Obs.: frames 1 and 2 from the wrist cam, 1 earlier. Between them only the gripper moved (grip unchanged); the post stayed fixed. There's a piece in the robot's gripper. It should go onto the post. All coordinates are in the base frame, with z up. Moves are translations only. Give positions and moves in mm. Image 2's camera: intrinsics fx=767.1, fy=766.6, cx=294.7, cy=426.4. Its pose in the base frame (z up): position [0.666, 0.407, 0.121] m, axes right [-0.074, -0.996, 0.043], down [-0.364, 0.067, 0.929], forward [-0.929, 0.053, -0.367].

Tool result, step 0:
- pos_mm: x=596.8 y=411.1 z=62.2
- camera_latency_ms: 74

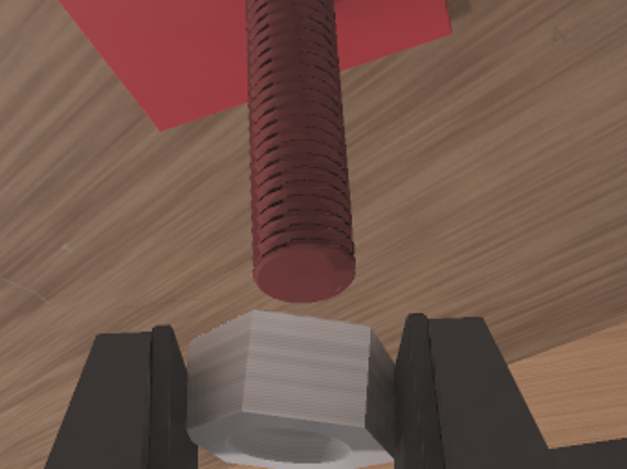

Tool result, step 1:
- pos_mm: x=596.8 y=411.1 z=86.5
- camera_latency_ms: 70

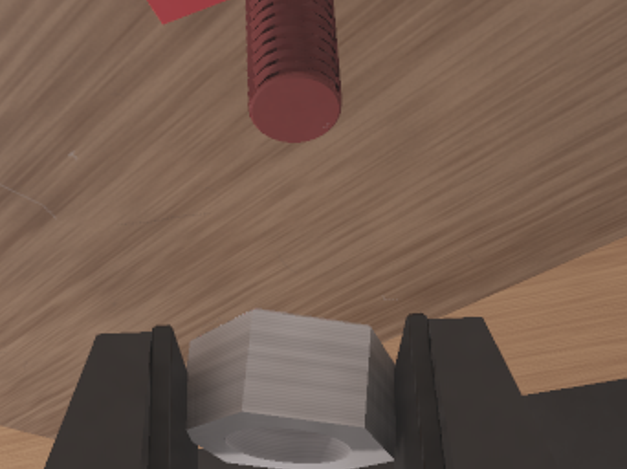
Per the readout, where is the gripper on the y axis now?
411.1
